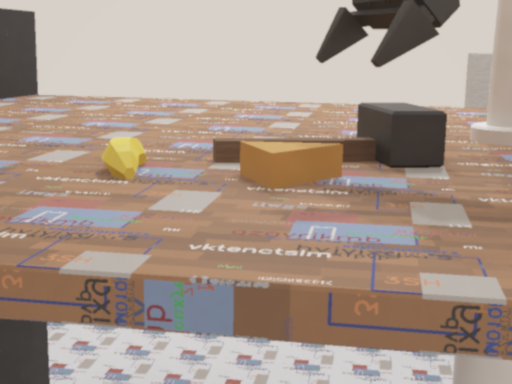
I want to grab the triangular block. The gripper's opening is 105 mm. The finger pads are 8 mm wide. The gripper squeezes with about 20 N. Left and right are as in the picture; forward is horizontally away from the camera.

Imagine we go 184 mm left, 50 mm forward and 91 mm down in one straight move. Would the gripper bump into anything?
No.
